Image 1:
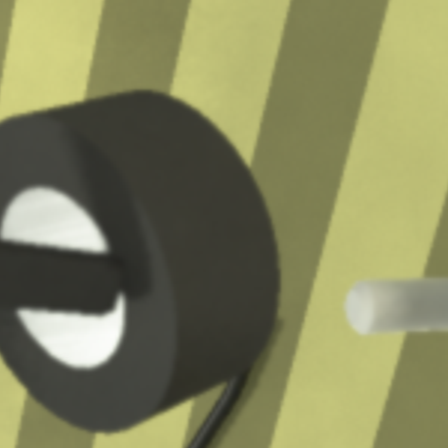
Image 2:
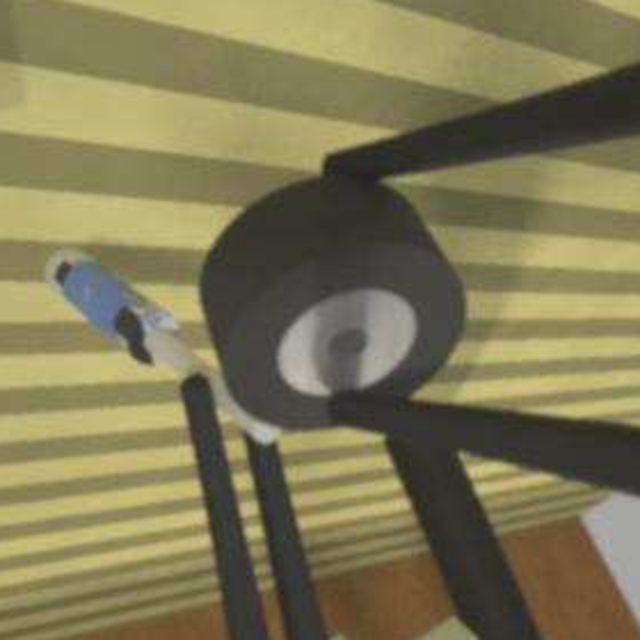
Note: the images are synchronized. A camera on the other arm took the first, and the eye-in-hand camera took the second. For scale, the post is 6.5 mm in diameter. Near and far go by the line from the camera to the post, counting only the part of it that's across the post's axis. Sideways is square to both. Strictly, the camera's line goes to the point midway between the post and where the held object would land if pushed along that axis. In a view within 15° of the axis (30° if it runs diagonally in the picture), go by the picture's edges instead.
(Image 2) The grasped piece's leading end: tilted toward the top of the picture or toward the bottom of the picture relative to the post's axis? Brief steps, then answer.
Leading end at [314, 270]
10 mm back along its center line: [331, 308]
If it were straight, that would be at [344, 284]
The difference has a component of 26.6 px toward the bottom of the picture
At about 5.93 px/mm, that's 26.6 / 5.93 = 4.5 mm
Its rear end leans asin(4.5 / 10) = 27° that way, so its leading end points toward the top of the picture
Answer: up
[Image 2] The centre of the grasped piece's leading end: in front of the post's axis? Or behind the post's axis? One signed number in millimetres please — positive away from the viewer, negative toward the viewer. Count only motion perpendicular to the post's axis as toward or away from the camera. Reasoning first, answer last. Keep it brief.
Image 2: leading end at [314, 270], post at [271, 429]
Image 1: leading end at [170, 240], post at [352, 307]
Let g be the gap along the axis, d the offset away from image 2's camera, and s the offset downward in image 2
s ≈ -29.1 mm
In image 2 it looks -11.0 mm out along the axis: 0.6 g + 0.8 d + 0.11 s = -11.0
In image 1 it looks 24.6 mm out along the axis: 0.9 g - 0.33 d - 0.27 s = 24.6
Solving: g = 11.8 mm, d = -18.6 mm
Answer: -18.6
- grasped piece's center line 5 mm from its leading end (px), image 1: [143, 250]
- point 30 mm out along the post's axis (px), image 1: [98, 319]
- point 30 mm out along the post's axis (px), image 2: [354, 495]
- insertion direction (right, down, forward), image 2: [-0.51, -0.23, 0.83]
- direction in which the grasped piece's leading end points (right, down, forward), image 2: [-0.30, -0.64, 0.71]
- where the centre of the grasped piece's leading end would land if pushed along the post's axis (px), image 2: [282, 256]
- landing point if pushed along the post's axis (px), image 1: [250, 239]
